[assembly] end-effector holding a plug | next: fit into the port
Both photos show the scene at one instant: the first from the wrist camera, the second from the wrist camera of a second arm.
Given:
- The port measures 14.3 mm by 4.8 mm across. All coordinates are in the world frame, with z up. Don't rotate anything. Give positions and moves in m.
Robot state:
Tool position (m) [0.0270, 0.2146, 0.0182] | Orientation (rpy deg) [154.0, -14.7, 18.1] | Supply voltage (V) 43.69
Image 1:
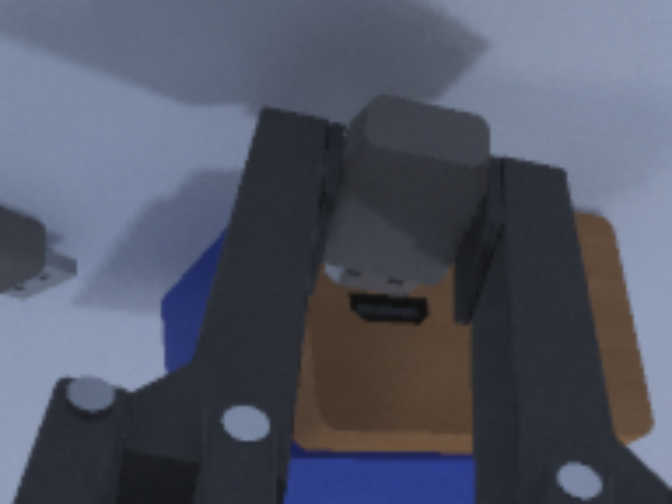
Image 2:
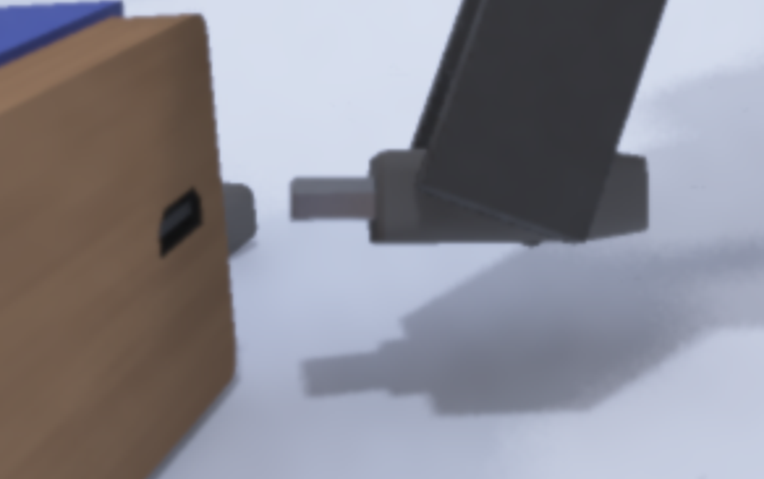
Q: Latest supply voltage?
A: 43.69 V
